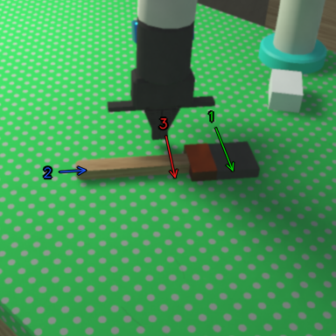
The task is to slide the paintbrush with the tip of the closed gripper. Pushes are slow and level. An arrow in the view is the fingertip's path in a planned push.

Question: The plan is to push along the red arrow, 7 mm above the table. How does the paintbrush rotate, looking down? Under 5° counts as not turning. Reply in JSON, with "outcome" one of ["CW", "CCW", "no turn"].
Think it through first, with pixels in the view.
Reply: The push goes from [166, 136] to [175, 177].
In the view, it goes mostly down.
The center of mass is at [184, 163].
The push's line passes left of the center of mass.
Pushing down, left of the center of mass, turns it counterclockwise.
Answer: {"outcome": "CCW"}
